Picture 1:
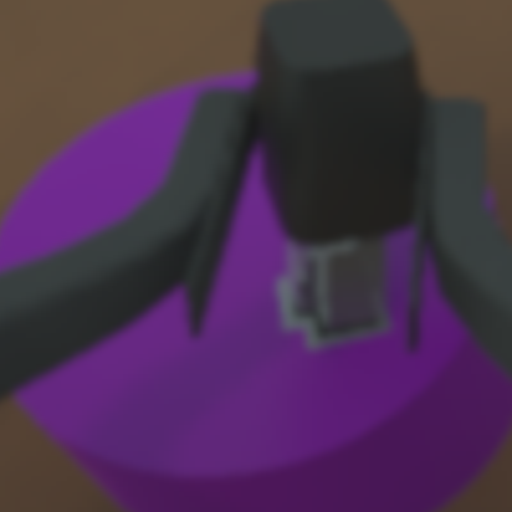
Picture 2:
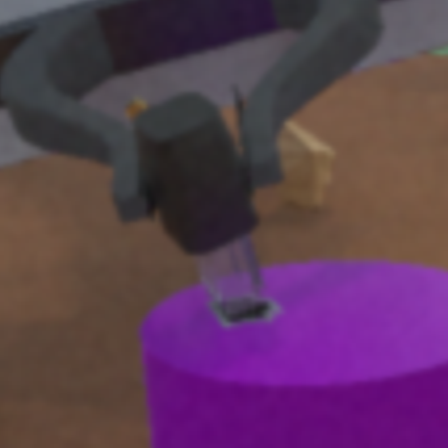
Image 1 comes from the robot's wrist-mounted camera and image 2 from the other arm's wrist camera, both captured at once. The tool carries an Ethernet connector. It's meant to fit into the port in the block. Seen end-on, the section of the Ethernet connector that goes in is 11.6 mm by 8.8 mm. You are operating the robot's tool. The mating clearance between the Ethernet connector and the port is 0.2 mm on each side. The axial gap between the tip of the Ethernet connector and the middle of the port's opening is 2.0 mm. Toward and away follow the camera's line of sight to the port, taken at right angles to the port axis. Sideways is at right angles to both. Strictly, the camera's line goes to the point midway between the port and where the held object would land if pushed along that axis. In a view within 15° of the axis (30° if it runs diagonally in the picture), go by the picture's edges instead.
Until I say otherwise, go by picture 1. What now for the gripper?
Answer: Tilt the Ethernet connector's rear end 16 degrees to the left and 8 degrees nearer to the camera, pivoting on its bottom. Twist it 9 degrees clockwise, as seen from its rear end. Shift the Ethernet connector 1.5 mm further from the camera. Then slide it straight in.
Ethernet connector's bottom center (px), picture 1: (342, 291)
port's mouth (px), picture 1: (340, 291)
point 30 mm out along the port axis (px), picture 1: (268, 139)
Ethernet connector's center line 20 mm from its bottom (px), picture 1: (339, 163)
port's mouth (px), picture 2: (239, 310)
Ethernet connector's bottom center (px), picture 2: (234, 297)
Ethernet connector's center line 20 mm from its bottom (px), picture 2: (204, 204)
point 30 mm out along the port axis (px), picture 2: (226, 148)
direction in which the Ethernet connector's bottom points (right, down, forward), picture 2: [0.28, 0.81, 0.51]
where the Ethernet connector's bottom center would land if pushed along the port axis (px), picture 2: (235, 308)
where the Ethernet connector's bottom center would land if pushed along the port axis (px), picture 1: (346, 300)
